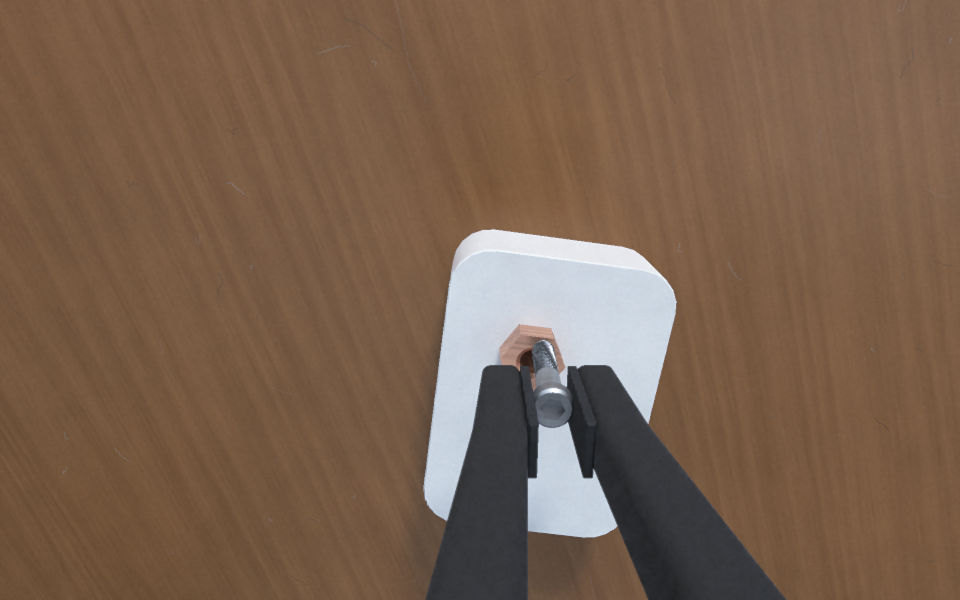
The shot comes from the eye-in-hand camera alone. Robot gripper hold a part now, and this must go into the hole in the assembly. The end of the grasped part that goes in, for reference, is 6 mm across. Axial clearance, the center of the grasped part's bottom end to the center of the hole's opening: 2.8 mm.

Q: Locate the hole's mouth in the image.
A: (532, 363)
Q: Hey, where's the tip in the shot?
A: (543, 350)
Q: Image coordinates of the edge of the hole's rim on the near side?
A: (530, 351)
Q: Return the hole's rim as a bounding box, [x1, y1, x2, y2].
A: [519, 351, 545, 375]
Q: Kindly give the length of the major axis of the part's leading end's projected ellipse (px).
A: 22
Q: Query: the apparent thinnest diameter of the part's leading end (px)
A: 20
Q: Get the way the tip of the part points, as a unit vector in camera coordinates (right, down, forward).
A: [0.04, -0.28, 0.96]
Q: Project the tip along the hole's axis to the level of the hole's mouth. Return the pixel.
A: (542, 346)
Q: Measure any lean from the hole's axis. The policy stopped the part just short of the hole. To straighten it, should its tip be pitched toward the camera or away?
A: Its tip should be pitched toward the camera.
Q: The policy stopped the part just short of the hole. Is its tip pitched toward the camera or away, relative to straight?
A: Its tip is pitched away from the camera.
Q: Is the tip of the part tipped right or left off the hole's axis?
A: Right
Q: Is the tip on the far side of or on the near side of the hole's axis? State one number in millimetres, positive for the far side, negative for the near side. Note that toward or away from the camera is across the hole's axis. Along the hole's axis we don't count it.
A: -4.4
